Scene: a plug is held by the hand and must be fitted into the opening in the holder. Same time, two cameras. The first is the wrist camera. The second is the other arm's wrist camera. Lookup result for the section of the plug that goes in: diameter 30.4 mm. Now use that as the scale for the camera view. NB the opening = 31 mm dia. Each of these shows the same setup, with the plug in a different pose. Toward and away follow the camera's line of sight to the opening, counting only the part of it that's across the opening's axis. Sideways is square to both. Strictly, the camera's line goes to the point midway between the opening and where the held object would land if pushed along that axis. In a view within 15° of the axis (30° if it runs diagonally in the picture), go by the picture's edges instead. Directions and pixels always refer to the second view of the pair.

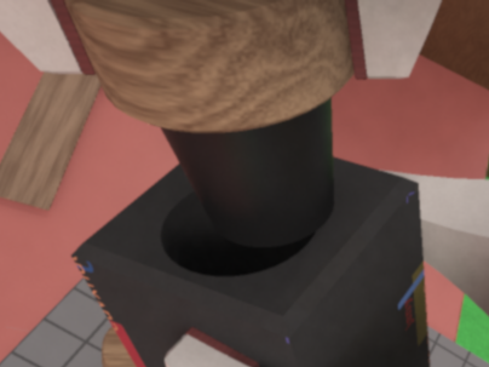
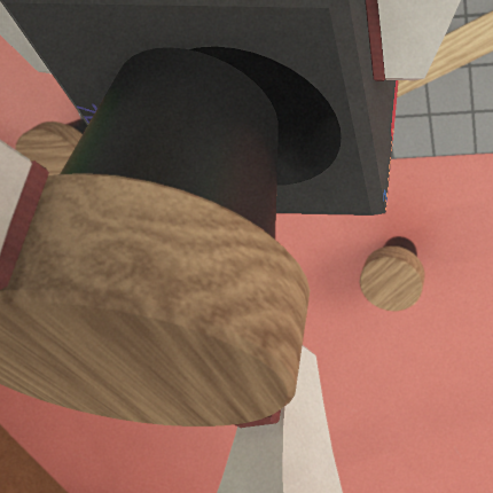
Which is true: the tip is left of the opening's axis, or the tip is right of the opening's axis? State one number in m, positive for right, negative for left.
-0.0073

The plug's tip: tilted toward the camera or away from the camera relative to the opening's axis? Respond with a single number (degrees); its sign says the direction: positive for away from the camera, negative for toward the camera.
0.0

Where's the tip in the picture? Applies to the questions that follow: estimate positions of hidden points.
(200, 111)

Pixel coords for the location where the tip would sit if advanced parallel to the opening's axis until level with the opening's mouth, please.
(200, 110)

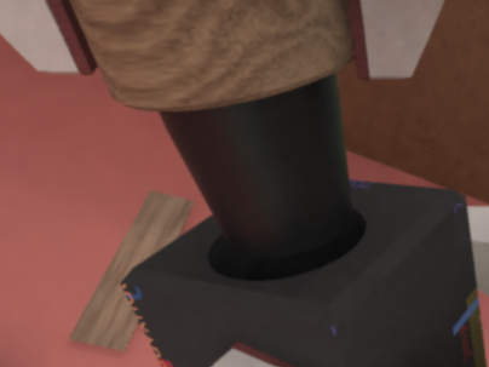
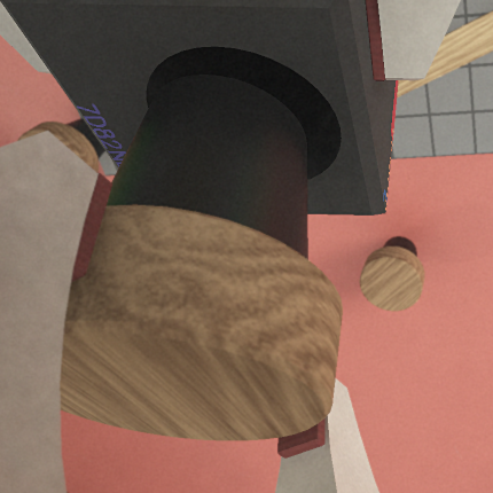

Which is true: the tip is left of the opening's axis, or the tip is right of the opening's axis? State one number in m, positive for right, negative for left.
-0.0021

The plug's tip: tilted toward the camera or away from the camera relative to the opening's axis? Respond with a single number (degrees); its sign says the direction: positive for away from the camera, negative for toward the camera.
-0.3

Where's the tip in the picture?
(231, 133)

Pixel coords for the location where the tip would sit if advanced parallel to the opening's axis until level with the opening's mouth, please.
(232, 127)

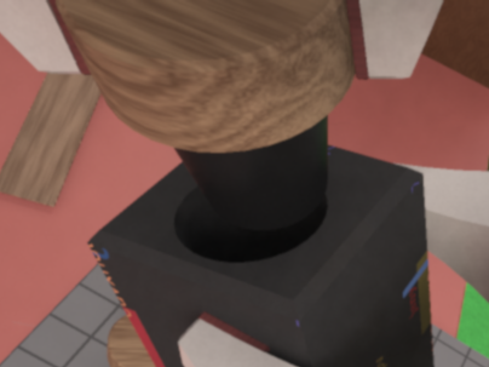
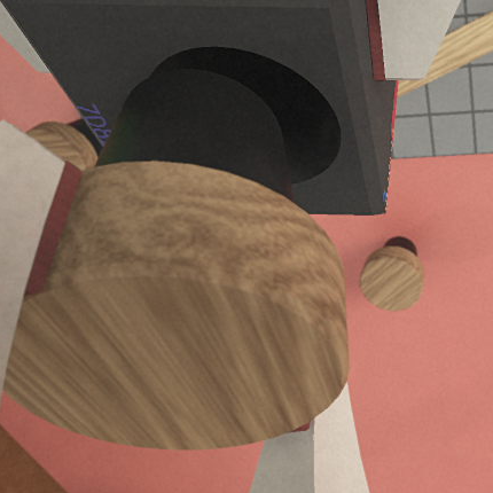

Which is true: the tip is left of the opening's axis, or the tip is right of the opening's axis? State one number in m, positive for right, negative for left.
-0.0058

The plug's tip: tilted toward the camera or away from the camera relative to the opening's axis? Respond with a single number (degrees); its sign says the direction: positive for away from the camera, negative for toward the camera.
11.3

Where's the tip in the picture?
(205, 136)

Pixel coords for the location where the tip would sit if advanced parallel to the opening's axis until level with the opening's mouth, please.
(208, 123)

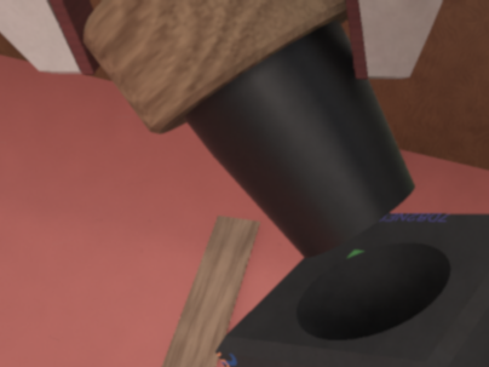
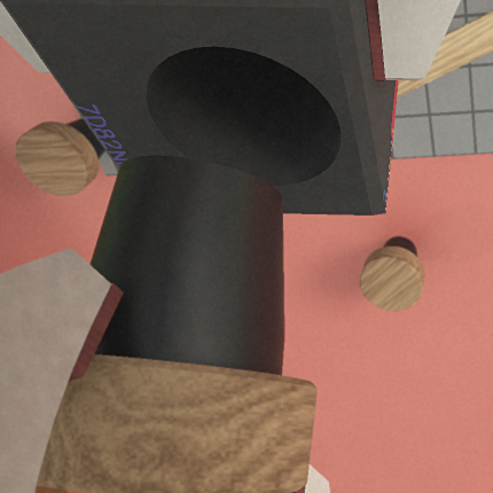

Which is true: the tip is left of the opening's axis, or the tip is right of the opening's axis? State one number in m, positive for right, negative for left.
-0.0042

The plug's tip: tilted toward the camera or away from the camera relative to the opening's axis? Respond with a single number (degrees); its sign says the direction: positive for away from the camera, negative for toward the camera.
-18.1

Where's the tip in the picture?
(204, 187)

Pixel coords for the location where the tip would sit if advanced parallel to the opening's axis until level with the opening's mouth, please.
(217, 132)

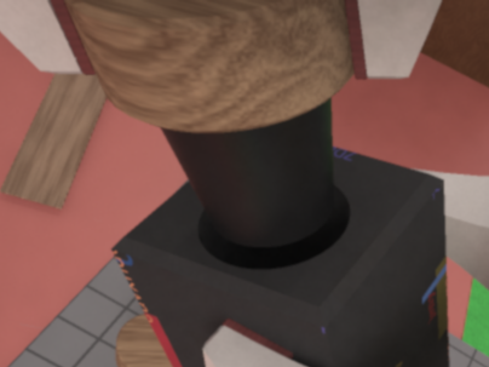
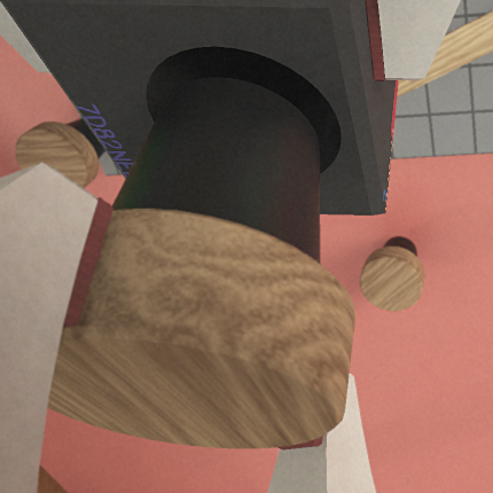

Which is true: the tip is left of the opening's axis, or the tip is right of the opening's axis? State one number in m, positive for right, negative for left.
-0.0002

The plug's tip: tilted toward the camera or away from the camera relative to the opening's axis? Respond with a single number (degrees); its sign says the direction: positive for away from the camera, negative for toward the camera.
0.0

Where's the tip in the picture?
(243, 137)

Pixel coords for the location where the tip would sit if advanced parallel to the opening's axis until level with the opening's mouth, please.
(245, 124)
